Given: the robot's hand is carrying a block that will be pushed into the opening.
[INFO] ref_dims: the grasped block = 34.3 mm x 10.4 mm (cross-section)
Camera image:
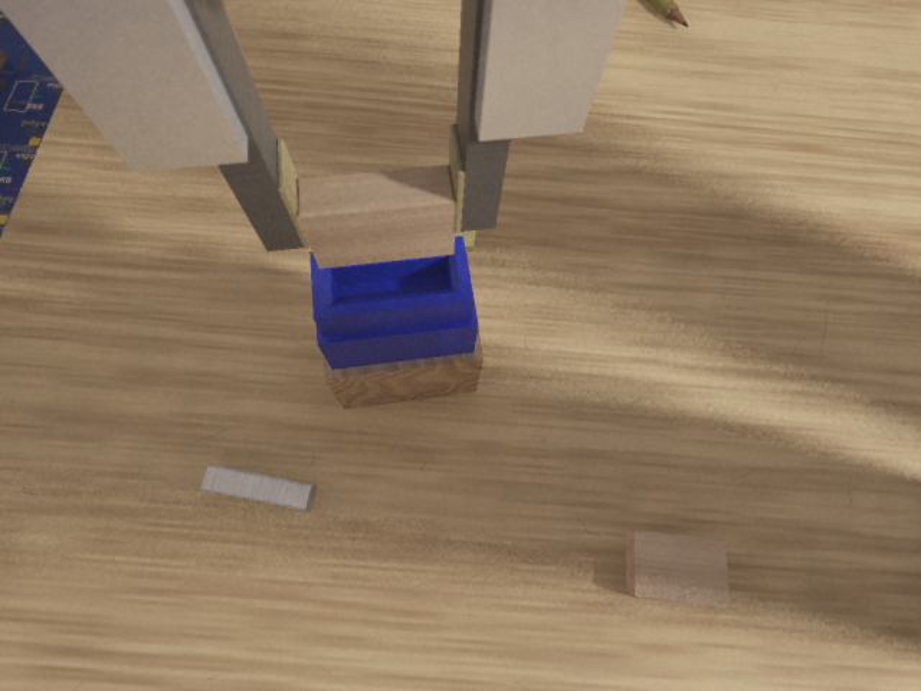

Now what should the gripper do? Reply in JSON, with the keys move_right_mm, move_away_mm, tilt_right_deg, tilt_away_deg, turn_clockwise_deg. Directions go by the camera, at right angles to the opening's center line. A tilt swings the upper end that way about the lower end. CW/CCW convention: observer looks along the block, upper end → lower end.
{"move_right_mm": 0.0, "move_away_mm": 0.3, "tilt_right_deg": 0, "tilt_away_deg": 0, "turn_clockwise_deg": 0}
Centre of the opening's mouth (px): (391, 275)
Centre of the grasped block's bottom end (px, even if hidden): (385, 245)
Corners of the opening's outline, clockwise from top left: (329, 265), (448, 252), (453, 286), (331, 299)
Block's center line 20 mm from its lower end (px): (377, 198)
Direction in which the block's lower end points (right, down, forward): [-0.04, 0.35, 0.94]
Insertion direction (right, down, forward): [-0.04, 0.35, 0.94]
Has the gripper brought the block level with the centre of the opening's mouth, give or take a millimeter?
No
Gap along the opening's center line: 17 mm
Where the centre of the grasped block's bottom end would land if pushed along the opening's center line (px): (391, 276)
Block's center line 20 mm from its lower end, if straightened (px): (377, 198)
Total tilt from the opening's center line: 0°
